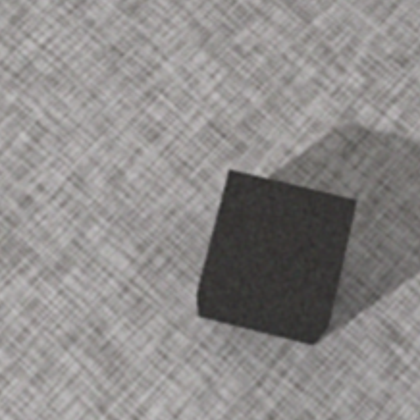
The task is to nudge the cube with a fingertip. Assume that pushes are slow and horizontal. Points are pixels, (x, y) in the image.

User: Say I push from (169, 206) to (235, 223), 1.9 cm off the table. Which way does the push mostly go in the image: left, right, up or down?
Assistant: right

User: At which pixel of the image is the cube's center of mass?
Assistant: (273, 261)

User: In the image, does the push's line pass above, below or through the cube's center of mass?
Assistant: Above it

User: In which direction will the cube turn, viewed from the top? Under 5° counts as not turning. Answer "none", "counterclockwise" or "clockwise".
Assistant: clockwise
